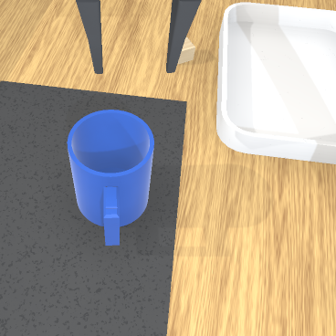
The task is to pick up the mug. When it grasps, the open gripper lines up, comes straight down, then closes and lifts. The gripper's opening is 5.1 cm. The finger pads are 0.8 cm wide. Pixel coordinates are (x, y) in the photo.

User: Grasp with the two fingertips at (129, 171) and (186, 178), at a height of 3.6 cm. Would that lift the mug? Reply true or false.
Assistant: true
